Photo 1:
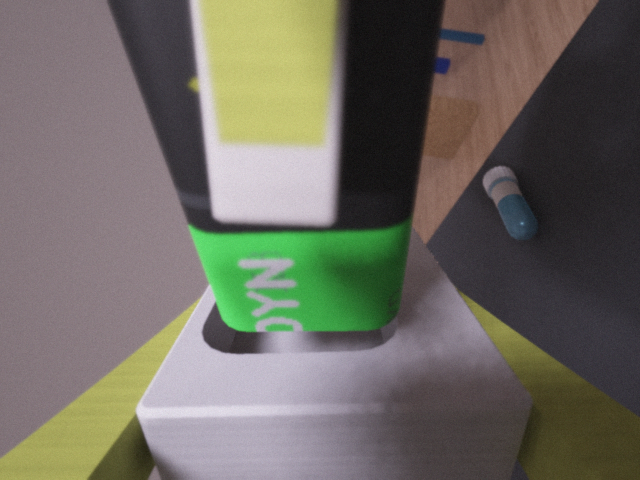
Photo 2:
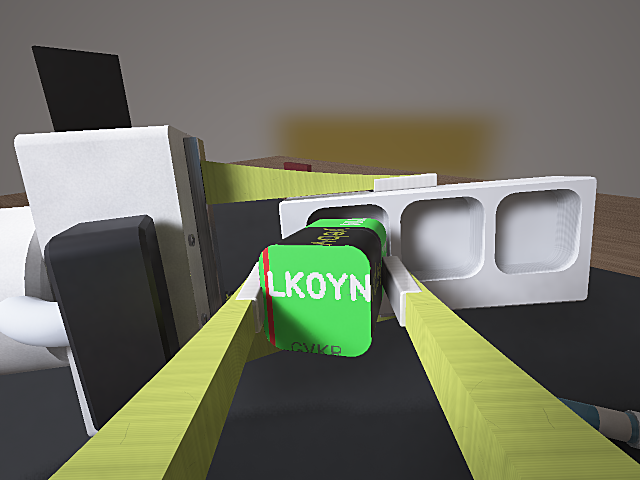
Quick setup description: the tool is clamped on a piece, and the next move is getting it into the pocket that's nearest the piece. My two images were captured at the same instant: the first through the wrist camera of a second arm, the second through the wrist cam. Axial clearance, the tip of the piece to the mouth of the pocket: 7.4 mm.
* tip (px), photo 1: (311, 265)
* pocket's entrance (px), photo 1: (302, 292)
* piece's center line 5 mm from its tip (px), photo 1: (310, 246)
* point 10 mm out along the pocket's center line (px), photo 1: (299, 251)
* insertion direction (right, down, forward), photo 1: [0.04, 0.92, 0.40]
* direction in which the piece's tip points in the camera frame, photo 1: [0.05, 0.78, 0.62]
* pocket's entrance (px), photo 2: (349, 247)
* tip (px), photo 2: (347, 256)
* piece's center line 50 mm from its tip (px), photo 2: (314, 300)
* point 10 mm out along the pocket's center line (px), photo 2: (351, 252)
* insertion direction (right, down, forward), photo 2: [0.01, -0.20, 0.98]
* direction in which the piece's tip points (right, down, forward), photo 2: [0.27, -0.20, 0.94]
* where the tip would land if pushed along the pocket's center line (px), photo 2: (346, 252)
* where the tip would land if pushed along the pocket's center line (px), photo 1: (313, 296)
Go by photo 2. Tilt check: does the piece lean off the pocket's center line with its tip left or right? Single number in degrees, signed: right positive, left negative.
15
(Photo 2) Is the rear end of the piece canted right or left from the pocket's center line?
left
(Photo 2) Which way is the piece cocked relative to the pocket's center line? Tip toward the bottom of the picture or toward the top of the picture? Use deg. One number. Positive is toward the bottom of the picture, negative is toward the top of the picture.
-1
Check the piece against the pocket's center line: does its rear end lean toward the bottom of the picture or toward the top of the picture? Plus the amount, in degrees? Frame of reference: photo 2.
down, 1°
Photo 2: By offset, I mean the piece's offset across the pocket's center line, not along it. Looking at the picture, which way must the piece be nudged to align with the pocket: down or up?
Up
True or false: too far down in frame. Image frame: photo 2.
True
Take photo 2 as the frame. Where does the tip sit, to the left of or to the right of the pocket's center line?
left
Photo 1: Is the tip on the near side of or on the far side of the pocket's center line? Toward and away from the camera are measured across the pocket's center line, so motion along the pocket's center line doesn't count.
near side
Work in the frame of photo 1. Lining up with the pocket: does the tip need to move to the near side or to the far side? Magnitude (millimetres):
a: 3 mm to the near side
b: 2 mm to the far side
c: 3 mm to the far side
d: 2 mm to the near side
b
